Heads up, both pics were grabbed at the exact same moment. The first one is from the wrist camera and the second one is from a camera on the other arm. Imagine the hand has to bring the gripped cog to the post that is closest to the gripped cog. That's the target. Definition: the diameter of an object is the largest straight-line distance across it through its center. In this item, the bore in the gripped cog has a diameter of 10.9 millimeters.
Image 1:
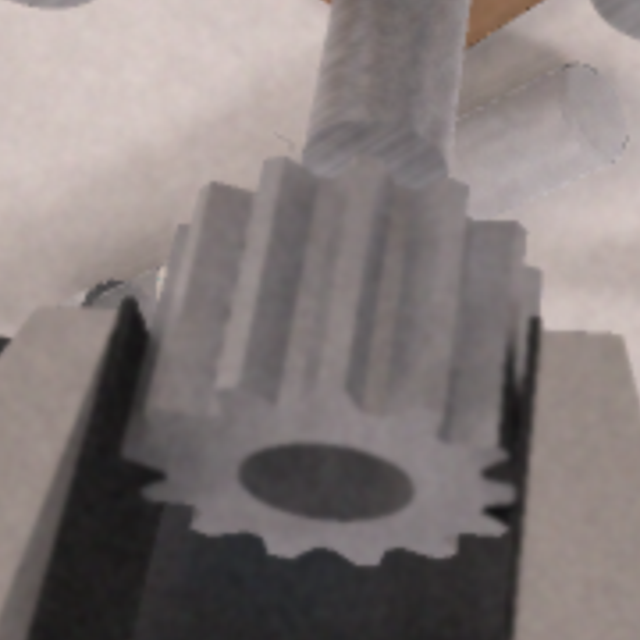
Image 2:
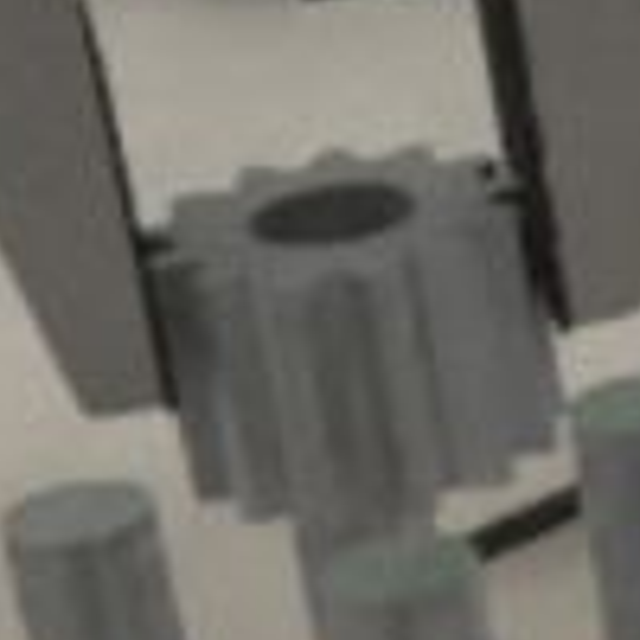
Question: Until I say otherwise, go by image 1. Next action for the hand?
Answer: It's lined up and straight, so slide it straight on.
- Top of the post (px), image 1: (375, 167)
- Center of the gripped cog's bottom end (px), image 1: (361, 265)
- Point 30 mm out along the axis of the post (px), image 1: (310, 565)
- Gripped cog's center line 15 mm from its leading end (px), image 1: (329, 467)
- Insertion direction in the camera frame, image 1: [0.04, -0.80, 0.60]
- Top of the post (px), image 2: (398, 565)
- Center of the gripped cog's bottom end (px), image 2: (378, 447)
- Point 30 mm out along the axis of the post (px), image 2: (314, 134)
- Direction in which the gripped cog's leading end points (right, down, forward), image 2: [0.07, 0.87, 0.48]
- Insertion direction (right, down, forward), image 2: [0.08, 0.88, 0.47]
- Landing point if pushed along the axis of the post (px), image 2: (401, 565)
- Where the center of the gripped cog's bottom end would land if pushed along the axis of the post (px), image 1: (377, 167)
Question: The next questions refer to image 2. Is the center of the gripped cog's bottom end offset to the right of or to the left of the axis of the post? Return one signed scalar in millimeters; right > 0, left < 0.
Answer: 0.2
